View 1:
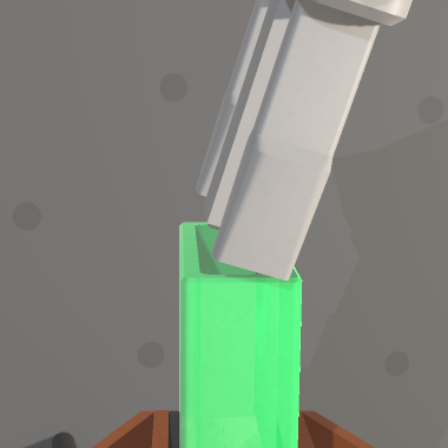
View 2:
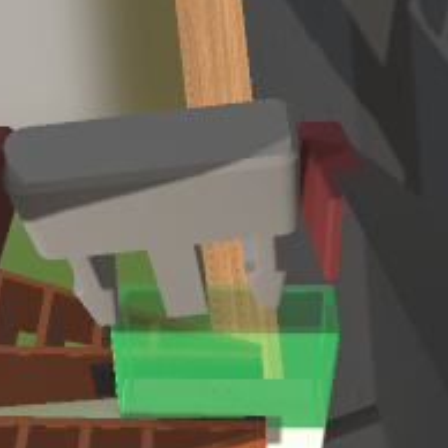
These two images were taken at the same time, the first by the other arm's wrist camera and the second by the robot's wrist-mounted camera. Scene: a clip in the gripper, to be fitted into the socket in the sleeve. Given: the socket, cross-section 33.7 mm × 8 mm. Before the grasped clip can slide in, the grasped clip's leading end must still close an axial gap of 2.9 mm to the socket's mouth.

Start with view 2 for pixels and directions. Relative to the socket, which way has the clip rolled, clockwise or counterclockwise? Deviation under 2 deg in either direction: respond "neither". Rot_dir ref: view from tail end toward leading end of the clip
counterclockwise
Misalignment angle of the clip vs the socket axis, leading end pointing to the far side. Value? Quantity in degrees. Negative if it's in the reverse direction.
17
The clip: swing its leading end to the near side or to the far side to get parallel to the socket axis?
near side
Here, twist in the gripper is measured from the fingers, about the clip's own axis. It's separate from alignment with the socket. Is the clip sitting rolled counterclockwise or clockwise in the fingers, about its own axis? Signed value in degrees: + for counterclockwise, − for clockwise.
1
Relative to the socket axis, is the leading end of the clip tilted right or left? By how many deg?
6 deg right
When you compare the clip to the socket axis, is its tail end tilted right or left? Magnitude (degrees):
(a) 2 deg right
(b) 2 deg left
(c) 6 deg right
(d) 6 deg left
d
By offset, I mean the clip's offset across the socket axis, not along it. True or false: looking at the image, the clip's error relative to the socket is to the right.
False
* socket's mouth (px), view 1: [232, 246]
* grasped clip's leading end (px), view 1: [237, 229]
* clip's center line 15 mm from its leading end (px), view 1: [282, 94]
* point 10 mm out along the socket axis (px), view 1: [233, 157]
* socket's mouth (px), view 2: [225, 307]
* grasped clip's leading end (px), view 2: [187, 296]
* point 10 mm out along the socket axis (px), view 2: [226, 265]
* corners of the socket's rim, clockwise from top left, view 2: [126, 290], [323, 291], [327, 326], [123, 324]
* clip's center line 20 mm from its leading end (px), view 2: [171, 236]
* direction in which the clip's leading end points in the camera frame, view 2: [0.10, 0.50, 0.86]
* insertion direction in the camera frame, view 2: [0.00, 0.74, 0.68]
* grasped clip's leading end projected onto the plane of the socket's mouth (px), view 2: [187, 308]
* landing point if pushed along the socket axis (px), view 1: [236, 255]
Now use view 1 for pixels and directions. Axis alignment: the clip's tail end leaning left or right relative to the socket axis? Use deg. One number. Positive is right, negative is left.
18
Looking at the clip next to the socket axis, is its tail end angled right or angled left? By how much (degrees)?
18 deg right
